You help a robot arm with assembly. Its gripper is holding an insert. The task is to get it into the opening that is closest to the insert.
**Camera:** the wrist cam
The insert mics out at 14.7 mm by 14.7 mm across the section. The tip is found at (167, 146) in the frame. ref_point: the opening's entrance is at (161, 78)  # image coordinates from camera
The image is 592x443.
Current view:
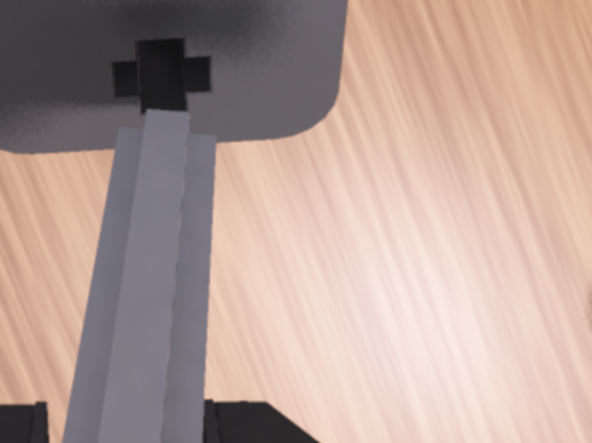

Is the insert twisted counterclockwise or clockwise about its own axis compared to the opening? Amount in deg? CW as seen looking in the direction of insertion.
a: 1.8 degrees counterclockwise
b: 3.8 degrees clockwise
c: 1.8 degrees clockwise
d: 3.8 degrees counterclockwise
b
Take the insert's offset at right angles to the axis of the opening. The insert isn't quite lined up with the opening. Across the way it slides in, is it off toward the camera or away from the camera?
toward
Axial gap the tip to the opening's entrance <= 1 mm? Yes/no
no
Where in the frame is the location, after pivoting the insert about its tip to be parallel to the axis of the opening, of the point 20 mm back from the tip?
(175, 256)
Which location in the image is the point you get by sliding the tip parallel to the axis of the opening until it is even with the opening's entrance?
(161, 72)
